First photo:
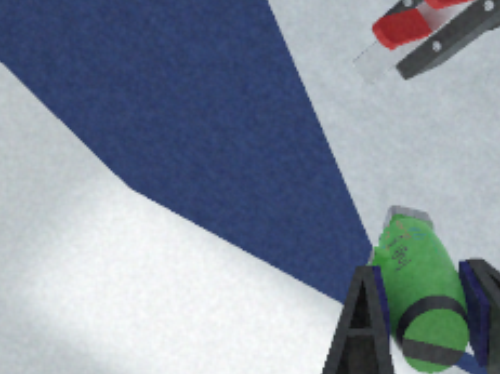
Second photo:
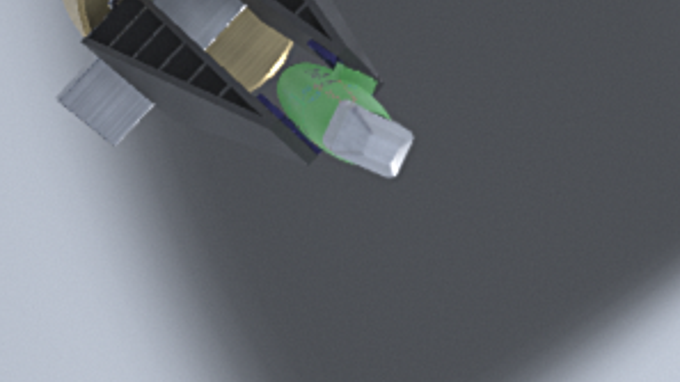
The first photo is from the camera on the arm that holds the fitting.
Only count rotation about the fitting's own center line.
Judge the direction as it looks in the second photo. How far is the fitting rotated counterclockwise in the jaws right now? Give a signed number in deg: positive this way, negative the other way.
18.5
